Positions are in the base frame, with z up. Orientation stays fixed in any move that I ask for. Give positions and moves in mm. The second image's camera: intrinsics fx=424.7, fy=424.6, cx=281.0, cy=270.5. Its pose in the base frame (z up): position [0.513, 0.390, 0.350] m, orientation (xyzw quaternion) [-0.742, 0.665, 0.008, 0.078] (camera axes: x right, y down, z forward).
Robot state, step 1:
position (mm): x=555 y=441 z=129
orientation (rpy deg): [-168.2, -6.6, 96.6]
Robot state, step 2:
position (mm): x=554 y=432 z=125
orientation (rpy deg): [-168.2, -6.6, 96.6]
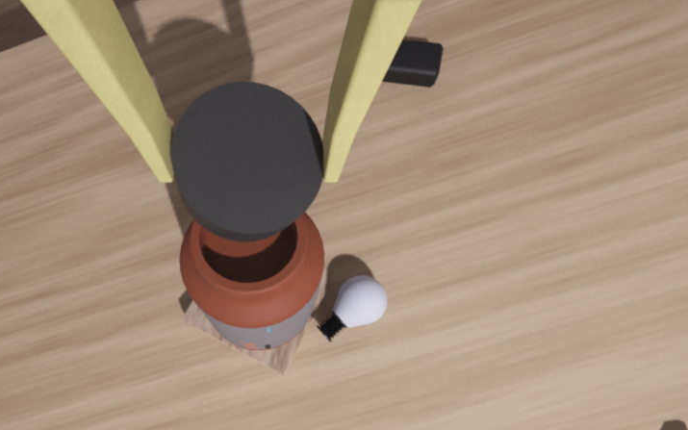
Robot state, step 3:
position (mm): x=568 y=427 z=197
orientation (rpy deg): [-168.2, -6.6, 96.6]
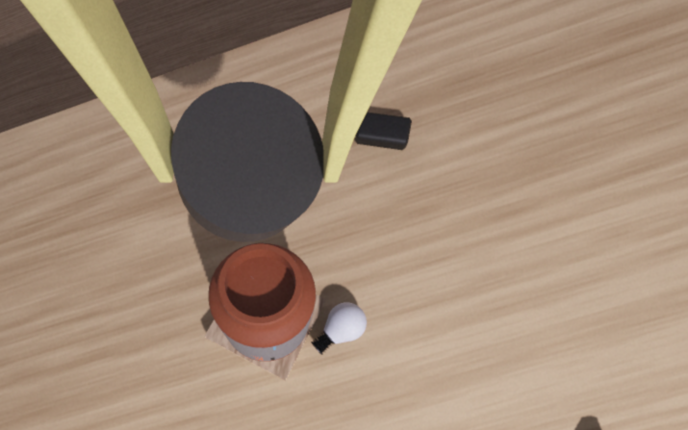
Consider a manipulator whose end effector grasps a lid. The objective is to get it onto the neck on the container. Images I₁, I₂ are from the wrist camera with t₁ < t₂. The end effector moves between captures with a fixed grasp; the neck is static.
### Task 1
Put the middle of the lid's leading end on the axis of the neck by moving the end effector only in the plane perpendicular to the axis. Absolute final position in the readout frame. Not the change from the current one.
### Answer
x=548 y=421 z=201
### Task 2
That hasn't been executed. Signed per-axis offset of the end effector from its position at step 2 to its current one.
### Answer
x=14 y=-5 z=72
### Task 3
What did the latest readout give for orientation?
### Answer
[-168.2, -6.6, 96.6]
